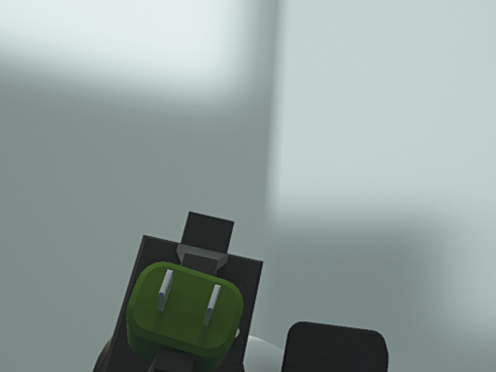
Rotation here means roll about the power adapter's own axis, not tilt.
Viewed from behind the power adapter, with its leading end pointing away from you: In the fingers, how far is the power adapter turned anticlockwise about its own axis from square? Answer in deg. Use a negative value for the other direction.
5
